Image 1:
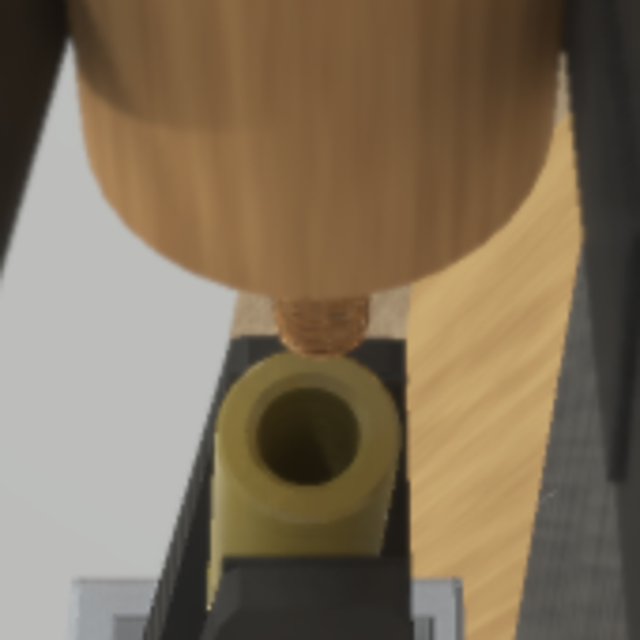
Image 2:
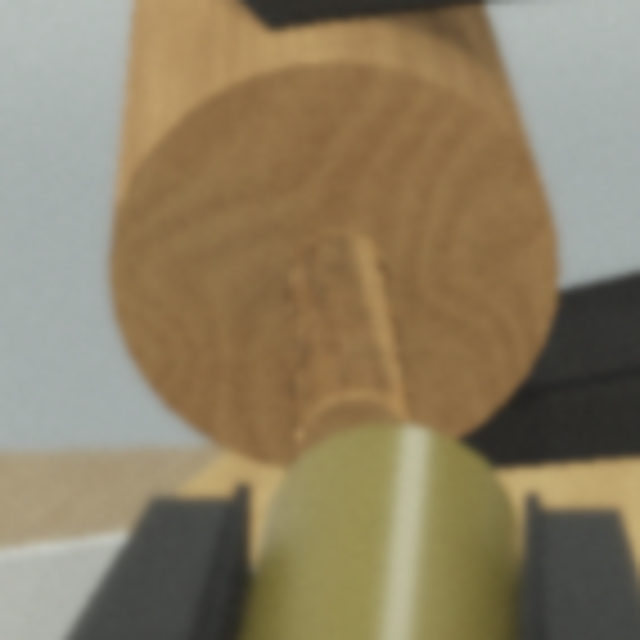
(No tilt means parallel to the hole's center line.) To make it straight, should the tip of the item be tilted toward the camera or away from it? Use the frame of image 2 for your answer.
The tip should be tilted 3° toward the camera.

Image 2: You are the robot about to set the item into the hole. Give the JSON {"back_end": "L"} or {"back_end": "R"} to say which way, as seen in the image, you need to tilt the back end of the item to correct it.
{"back_end": "R"}

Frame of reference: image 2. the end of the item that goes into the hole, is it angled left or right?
right

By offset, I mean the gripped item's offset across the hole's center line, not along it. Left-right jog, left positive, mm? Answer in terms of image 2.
-2.3 mm
